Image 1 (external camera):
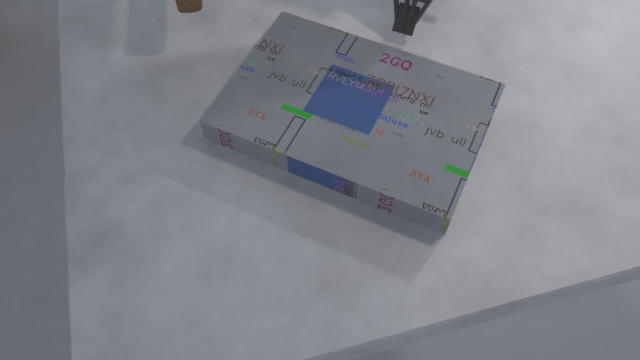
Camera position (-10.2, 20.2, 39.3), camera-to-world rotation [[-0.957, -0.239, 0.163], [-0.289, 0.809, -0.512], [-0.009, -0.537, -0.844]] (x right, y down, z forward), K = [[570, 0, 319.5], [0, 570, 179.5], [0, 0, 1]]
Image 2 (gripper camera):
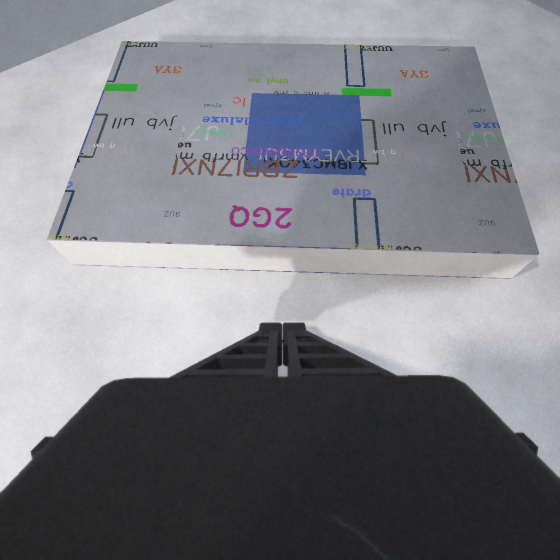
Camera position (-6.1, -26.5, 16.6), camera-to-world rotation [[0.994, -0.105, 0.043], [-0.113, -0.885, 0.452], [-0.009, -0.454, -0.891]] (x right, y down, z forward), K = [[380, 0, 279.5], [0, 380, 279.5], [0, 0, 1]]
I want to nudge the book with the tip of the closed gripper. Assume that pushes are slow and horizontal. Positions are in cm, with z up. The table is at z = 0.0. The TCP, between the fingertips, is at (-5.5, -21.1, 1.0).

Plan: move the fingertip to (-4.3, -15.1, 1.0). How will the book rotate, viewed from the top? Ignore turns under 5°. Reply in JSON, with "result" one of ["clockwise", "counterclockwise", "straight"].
{"result": "straight"}

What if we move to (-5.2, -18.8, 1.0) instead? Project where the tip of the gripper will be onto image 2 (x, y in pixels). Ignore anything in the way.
(283, 282)
